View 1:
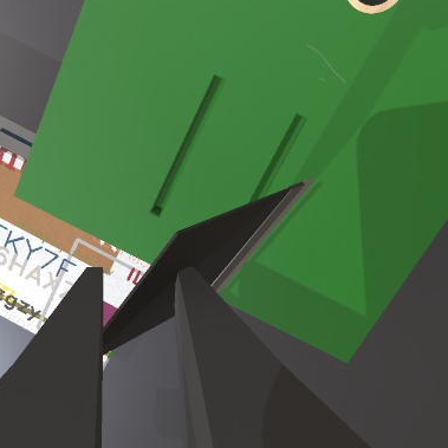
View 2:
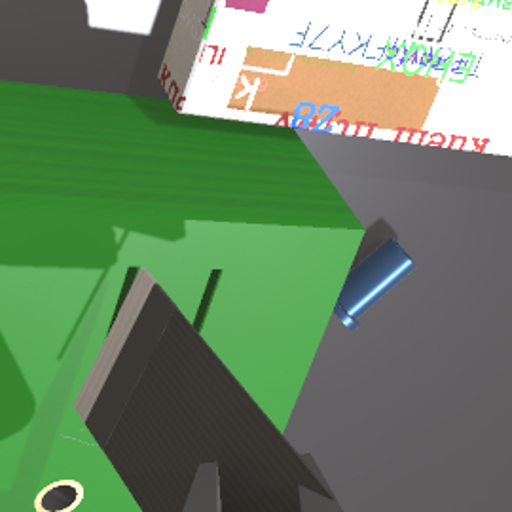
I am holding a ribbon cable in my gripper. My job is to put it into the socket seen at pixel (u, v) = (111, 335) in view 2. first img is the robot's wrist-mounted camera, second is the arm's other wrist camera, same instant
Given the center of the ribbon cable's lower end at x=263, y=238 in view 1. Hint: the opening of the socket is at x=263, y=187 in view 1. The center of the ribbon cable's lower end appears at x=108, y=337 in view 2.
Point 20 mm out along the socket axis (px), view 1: x=249, y=228
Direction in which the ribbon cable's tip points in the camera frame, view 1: [0.59, -0.22, 0.78]
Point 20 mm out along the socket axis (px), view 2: x=137, y=425
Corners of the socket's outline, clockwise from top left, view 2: x=129, y=267, x=138, y=268, x=95, y=399, x=86, y=399
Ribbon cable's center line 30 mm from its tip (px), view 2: x=211, y=479
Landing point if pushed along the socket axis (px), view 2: x=100, y=307
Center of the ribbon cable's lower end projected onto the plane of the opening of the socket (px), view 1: x=267, y=223
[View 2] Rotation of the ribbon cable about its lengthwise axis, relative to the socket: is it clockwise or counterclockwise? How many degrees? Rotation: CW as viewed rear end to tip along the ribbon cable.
Clockwise, 10.0°
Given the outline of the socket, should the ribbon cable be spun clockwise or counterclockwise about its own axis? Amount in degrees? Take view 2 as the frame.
Counterclockwise, 10.0°
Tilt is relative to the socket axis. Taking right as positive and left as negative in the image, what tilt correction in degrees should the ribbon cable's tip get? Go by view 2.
17.3°
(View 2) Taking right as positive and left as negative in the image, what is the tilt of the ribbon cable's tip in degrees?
-17.3°
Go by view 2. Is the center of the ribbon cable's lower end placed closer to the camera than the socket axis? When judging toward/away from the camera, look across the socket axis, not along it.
Yes
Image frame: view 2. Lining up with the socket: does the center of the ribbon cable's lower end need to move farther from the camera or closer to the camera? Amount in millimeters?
Farther, 7 mm
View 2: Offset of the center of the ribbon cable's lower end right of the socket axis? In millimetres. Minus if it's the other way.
-1
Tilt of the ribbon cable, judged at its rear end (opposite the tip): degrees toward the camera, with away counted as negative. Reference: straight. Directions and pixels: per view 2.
-10.3°
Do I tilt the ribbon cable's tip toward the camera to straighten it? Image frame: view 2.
No.
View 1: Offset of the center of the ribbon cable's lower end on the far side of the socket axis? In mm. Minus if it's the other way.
+7
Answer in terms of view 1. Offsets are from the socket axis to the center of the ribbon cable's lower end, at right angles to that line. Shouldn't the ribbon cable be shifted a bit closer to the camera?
Yes
